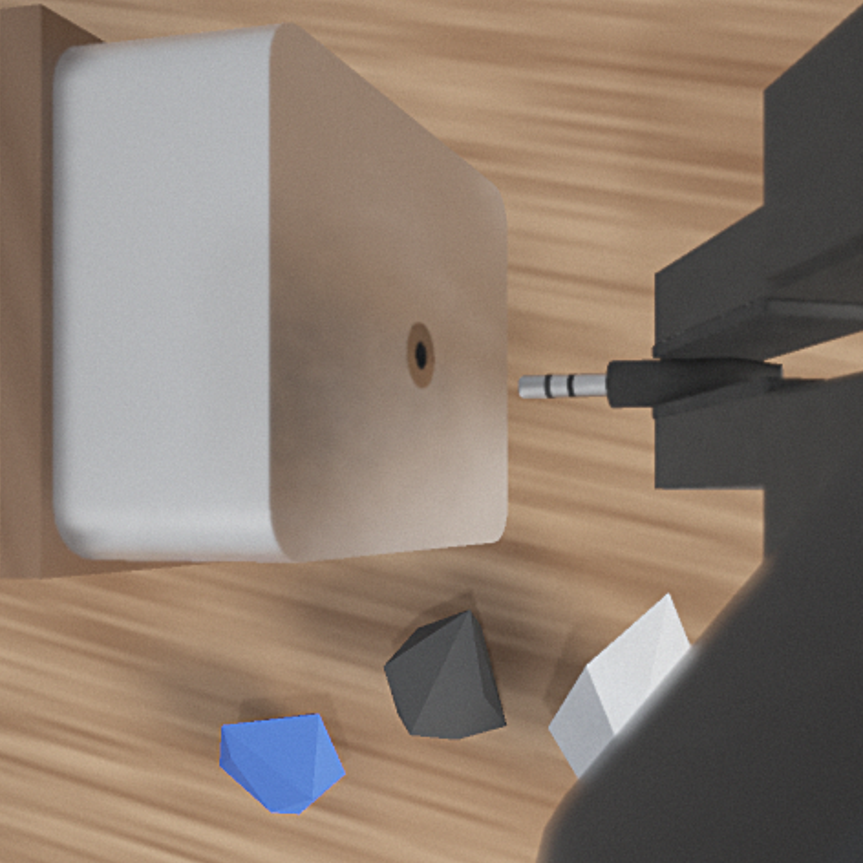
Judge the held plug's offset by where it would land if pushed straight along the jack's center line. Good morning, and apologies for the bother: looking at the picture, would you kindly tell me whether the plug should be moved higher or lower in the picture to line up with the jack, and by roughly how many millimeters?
Higher, by 4.8 mm
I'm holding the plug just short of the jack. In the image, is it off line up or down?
down
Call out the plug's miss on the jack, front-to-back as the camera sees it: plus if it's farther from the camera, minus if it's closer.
+18.9 mm
